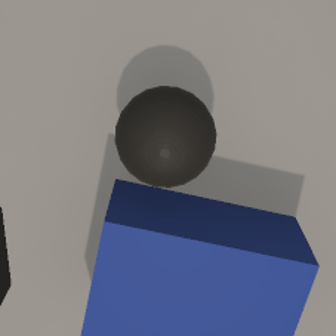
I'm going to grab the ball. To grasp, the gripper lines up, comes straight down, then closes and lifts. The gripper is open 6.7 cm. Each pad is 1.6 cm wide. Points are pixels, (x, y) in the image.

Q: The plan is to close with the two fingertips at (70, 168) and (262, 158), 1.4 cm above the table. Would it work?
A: Yes
